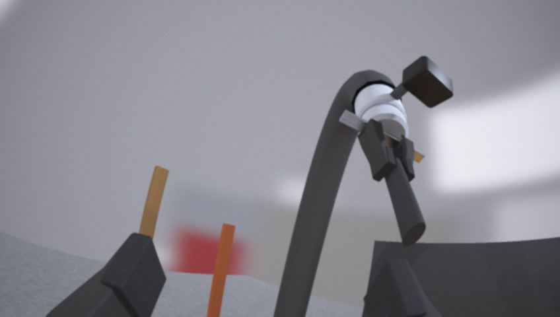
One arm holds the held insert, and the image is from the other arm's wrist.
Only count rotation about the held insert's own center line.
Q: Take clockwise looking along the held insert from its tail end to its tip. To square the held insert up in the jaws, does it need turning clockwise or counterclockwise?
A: Counterclockwise
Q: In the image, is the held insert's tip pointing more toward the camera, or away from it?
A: Toward
